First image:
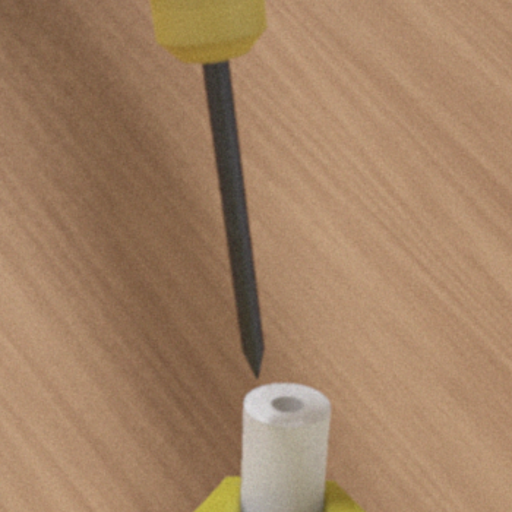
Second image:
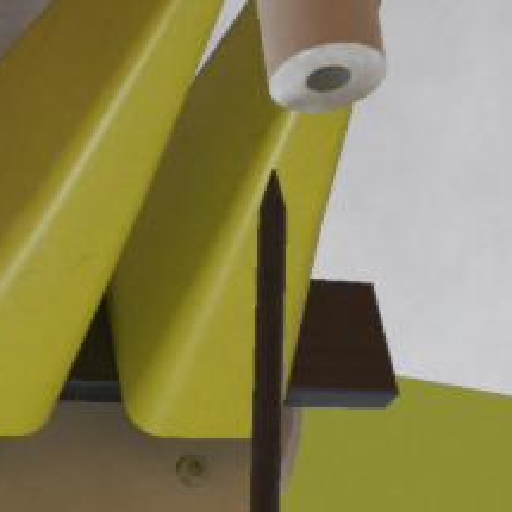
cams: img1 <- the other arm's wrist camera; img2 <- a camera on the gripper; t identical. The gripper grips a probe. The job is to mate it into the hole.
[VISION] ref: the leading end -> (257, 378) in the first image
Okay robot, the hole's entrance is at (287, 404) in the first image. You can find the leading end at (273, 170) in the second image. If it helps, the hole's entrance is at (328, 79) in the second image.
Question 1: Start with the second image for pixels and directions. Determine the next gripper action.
Swing the probe's rear end 9° right, pivoting on its leading end. Shift the probe 6 mm right and 3 mm toward the camera. Then push it straight in.
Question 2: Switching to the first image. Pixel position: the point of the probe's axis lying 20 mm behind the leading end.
(236, 219)
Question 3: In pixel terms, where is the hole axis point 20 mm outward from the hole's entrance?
(295, 256)
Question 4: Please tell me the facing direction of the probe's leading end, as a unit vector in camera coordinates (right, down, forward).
[0.12, 0.86, 0.49]
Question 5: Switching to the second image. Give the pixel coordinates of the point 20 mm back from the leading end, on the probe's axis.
(268, 372)
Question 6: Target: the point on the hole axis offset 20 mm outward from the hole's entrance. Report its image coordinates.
(359, 280)
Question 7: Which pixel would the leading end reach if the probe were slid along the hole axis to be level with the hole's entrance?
(264, 107)
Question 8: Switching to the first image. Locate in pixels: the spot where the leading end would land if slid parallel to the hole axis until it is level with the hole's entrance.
(255, 425)
